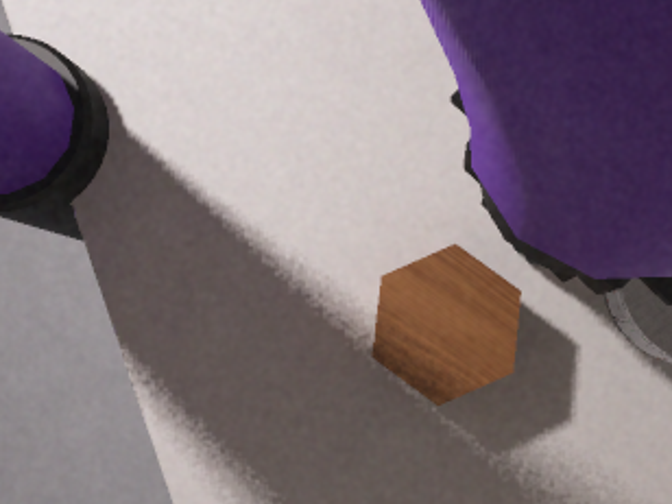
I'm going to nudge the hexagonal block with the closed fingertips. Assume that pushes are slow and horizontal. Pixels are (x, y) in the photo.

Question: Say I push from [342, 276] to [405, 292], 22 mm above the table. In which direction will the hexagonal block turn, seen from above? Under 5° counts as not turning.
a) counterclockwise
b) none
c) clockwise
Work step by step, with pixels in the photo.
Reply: In the photo, it goes mostly right.
The center of mass is at [446, 325].
The push's line passes above the center of mass.
Pushing right, above the center of mass, turns it clockwise.
Answer: c
